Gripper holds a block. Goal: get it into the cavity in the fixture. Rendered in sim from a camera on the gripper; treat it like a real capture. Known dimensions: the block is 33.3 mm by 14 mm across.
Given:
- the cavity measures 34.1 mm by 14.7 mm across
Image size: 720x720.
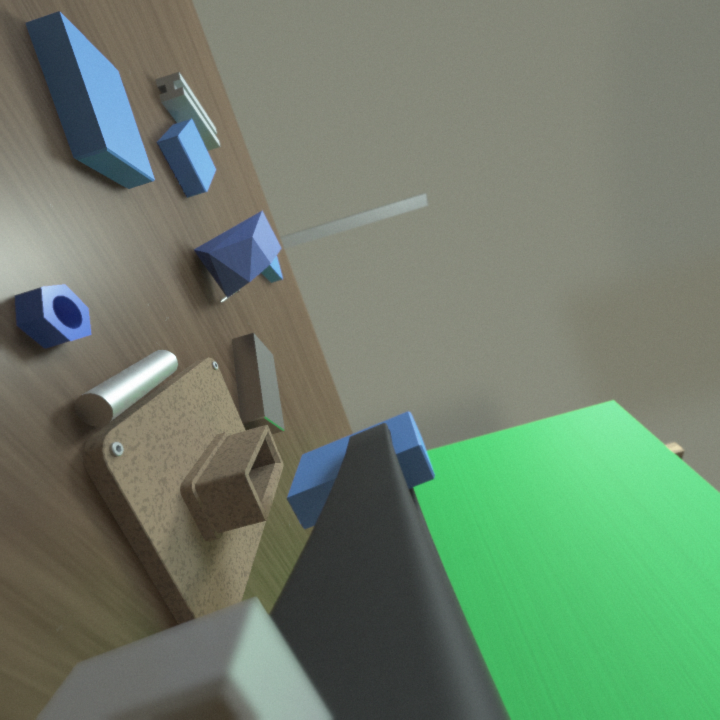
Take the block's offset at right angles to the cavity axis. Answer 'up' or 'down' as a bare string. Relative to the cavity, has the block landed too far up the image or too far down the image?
down

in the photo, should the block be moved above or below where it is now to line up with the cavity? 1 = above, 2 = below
1

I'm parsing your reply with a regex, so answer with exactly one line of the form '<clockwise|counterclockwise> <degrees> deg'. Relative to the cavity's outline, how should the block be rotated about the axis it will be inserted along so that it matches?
counterclockwise 4 deg

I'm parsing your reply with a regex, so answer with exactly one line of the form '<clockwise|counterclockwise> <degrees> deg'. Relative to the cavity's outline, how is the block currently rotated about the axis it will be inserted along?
clockwise 4 deg

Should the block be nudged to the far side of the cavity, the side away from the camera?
Yes

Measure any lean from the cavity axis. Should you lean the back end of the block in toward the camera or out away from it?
away

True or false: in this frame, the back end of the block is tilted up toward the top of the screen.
True
